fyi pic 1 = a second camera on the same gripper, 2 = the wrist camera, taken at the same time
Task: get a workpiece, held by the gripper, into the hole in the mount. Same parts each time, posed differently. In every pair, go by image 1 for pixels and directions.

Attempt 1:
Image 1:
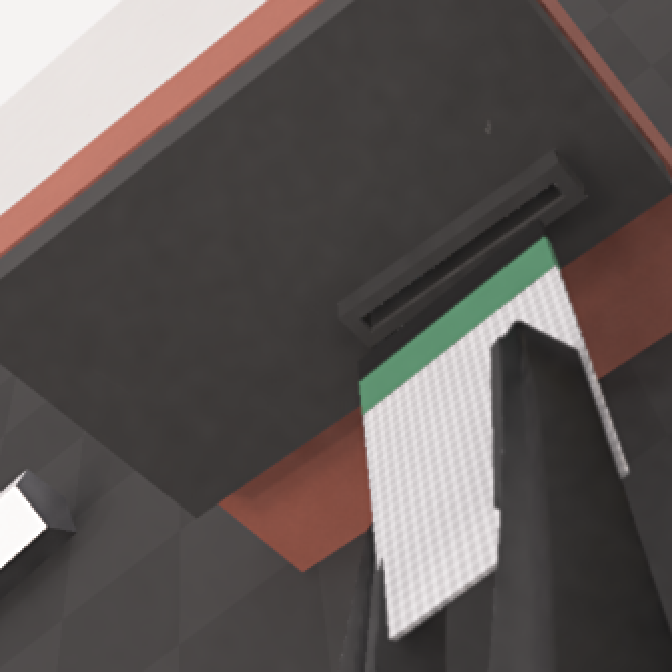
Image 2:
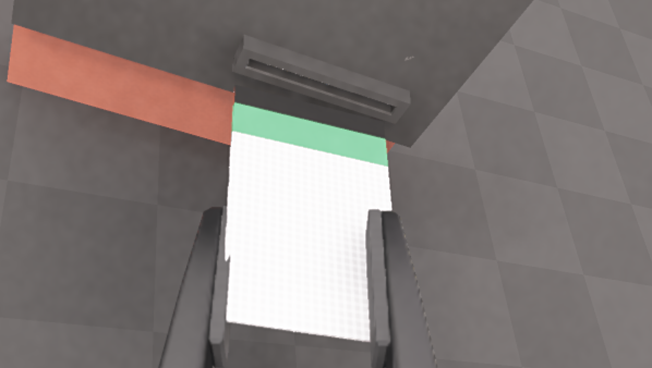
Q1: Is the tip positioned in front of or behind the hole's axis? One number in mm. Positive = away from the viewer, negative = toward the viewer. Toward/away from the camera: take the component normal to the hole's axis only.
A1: 1.2
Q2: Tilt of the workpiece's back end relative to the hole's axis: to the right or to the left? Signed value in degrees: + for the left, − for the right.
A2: -1.5
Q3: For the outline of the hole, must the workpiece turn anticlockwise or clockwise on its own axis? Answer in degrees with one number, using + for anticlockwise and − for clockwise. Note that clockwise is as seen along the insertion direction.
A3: -3.1
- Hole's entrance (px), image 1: [460, 258]
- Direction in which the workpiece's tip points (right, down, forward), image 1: [-0.12, -0.53, 0.84]

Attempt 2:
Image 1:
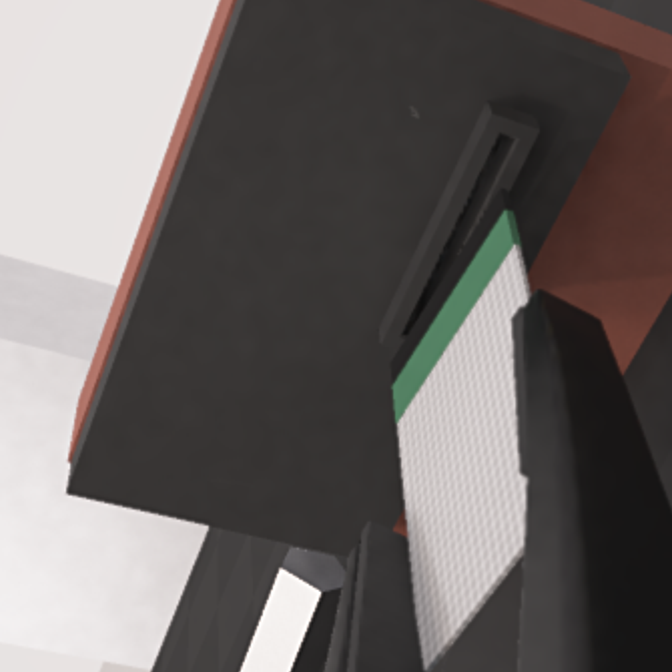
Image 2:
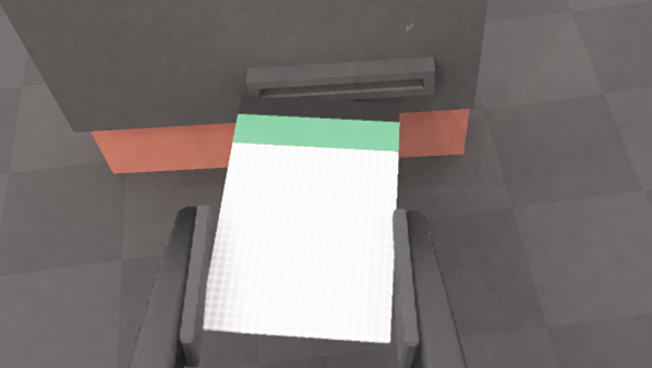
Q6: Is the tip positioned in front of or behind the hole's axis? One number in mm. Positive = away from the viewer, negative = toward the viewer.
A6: 2.9
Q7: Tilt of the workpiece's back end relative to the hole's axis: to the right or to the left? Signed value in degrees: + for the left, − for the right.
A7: 2.0
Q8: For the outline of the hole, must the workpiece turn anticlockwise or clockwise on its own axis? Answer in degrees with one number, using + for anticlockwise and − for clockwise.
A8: 3.5
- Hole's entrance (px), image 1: [457, 242]
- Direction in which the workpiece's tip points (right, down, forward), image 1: [-0.11, -0.63, 0.77]
